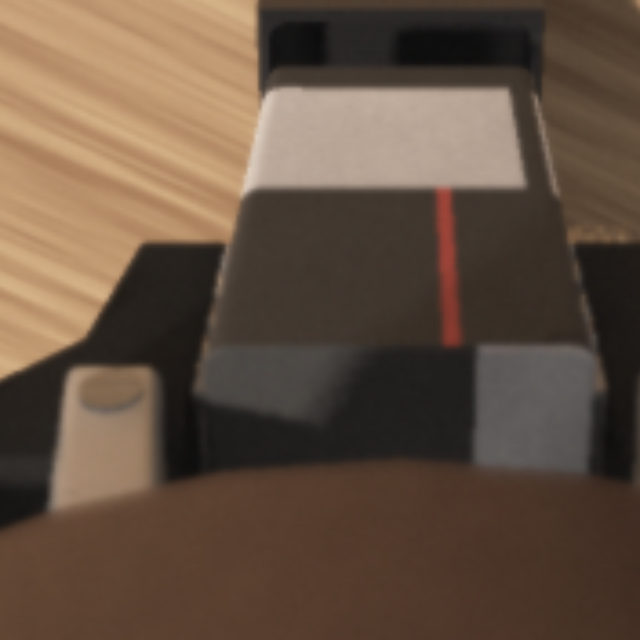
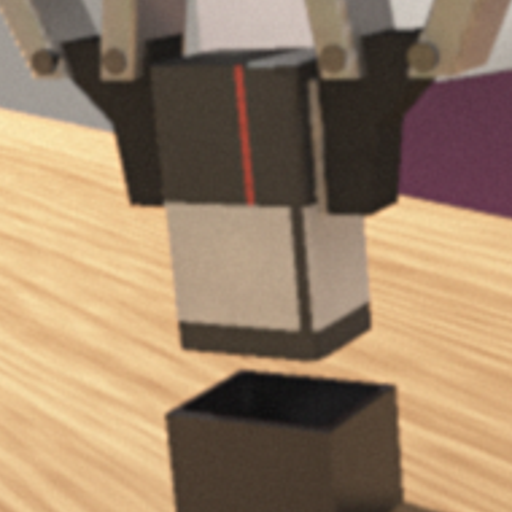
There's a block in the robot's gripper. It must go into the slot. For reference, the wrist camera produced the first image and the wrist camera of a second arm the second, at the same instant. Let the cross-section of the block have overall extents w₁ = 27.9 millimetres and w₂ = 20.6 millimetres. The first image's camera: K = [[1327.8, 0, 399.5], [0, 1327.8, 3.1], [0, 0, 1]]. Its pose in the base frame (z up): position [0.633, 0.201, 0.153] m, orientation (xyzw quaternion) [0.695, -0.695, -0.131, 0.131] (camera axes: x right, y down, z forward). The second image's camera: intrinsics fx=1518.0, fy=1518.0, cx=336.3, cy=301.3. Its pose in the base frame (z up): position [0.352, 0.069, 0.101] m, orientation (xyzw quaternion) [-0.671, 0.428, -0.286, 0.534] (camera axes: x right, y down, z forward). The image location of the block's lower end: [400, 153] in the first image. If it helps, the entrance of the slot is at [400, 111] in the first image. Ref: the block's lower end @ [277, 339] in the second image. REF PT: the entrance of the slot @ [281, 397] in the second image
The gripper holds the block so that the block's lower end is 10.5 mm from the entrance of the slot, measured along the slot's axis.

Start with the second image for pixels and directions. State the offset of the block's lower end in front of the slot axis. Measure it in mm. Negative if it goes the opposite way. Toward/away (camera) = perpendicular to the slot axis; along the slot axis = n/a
0.0
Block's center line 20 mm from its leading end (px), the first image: [400, 254]
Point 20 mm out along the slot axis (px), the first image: [400, 198]
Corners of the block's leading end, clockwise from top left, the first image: [267, 65], [534, 66], [527, 237], [274, 236]
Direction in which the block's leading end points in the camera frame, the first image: [0.00, -0.36, 0.93]
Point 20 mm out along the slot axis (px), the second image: [272, 286]
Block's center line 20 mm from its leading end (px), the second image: [266, 226]
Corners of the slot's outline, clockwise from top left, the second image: [175, 410], [242, 370], [386, 384], [325, 427]
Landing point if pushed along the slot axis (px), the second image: [282, 397]
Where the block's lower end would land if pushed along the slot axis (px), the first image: [400, 110]
